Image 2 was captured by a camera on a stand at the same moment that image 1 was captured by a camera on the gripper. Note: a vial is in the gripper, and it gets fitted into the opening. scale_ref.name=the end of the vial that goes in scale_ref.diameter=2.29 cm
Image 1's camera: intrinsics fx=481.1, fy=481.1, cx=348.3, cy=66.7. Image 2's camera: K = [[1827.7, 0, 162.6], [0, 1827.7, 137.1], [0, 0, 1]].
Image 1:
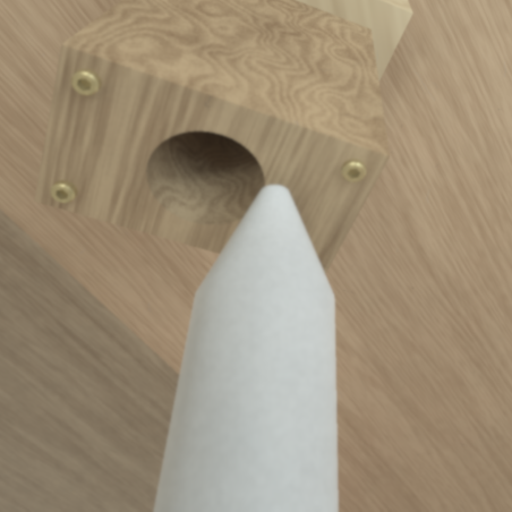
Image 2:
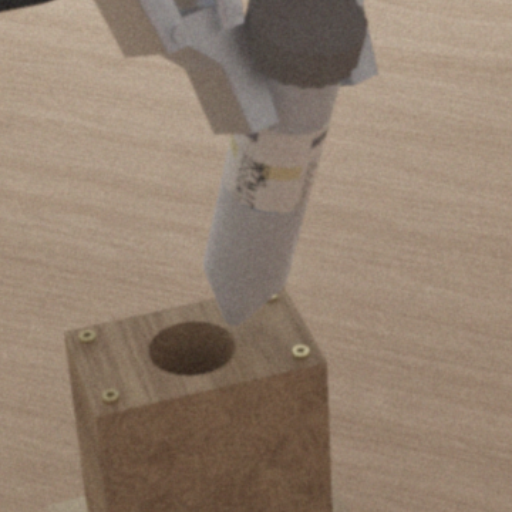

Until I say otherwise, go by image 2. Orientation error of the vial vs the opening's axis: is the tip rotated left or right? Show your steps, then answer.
Tip at (233, 317)
50 mm back along its center line: (264, 190)
If it were straight, that would be at (223, 163)
The difference has a component of 38.7 px right
At about 3.9 px/mm, that's 38.7 / 3.9 = 9.9 mm
Its tail end leans asin(9.9 / 50) = 11° that way, so its tip points left
Answer: left
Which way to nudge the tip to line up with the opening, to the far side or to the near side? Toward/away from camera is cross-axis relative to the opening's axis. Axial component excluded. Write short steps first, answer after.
Image 2: tip at (233, 317), opening at (192, 348)
Image 1: tip at (274, 193), opening at (206, 180)
Let g be the gap along the axis, d the offset away from image 2's camera, and s the offset to the right in image 2
s ≈ 11.9 mm
In image 2 it looks 7.3 mm out along the axis: 0.79 g + 0.62 d - 0.01 s = 7.3
In image 1 it looks -1.8 mm out along the axis: 0.66 g - 0.73 d + 0.16 s = -1.8
Solving: g = 3.2 mm, d = 7.9 mm
Answer: near side
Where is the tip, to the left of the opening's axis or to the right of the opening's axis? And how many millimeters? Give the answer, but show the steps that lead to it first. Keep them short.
Tip at (233, 317), opening at (192, 348)
Gap along the axis ≈ 3.2 mm
Pushed straight in, it lands at (234, 327)
Its miss has a component of 43.7 px right
Scale that way ≈ 3.68 px/mm
Offset = 43.7 / 3.68 = 11.9 mm
Answer: right, 11.9 mm
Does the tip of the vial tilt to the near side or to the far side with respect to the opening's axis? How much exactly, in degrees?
far side, 13 deg
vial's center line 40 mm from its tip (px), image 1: (253, 448)
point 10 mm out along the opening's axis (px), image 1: (192, 215)
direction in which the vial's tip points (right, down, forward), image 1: [-0.04, -0.68, 0.73]
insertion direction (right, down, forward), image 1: [-0.01, -0.43, 0.90]
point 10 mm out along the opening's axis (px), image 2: (189, 318)
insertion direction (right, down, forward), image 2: [0.08, 0.85, 0.52]
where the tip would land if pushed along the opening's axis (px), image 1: (276, 182)
